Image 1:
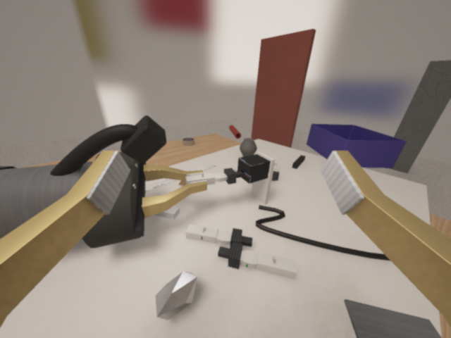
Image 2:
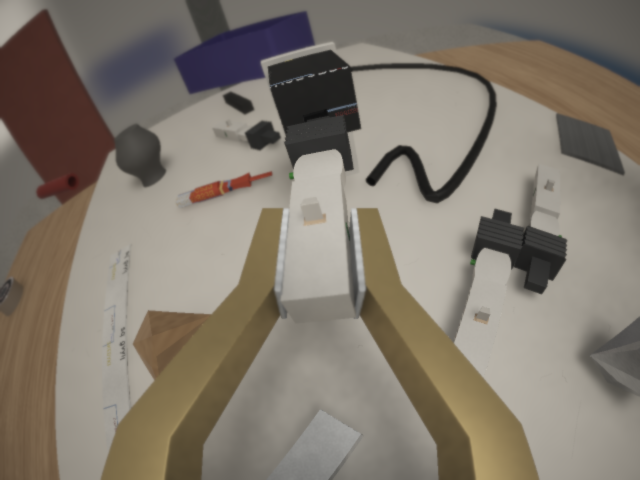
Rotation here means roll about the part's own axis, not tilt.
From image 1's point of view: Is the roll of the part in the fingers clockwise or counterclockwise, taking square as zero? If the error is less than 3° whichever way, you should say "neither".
Counterclockwise
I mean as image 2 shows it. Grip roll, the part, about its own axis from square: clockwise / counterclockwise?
Counterclockwise
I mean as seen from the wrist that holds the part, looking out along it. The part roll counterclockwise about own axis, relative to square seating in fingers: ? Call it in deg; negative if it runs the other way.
+13
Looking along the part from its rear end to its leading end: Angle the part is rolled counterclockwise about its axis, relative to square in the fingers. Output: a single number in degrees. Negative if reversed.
+13
